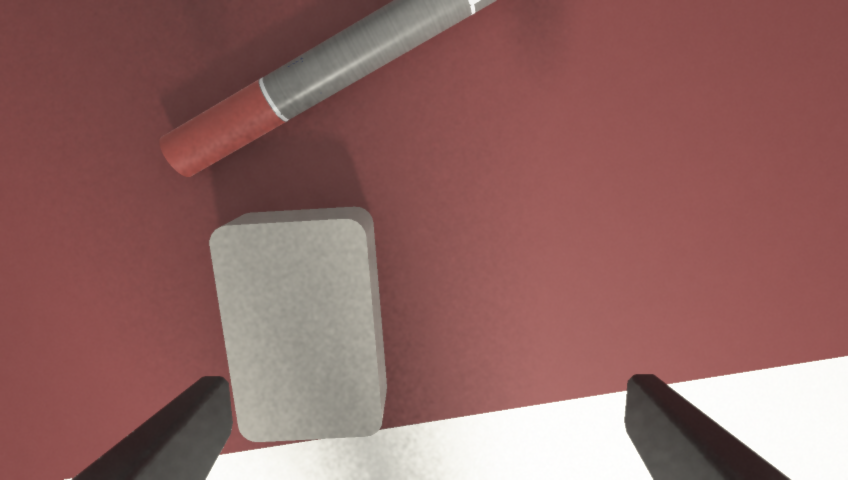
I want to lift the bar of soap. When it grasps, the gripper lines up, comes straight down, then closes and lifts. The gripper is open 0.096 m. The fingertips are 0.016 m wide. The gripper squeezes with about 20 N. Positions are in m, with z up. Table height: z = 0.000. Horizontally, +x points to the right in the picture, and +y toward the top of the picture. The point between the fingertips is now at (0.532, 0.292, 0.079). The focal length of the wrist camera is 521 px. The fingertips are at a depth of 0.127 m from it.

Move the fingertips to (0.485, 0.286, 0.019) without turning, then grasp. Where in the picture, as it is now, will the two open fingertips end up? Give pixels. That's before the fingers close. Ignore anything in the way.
(163, 327) and (430, 326)

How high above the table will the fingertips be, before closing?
0.019 m

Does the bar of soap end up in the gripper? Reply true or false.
true

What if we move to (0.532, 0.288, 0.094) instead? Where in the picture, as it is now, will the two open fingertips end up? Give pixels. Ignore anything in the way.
(206, 457) and (650, 455)

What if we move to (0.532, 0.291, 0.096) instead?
(200, 449) and (656, 447)

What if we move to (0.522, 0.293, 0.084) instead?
(181, 411) and (592, 409)

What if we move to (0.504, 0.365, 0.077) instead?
(76, 92) and (524, 89)

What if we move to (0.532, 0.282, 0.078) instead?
(235, 439) and (621, 438)

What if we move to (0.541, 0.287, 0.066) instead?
(283, 394) and (639, 393)

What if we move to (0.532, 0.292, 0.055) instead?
(260, 359) and (595, 358)
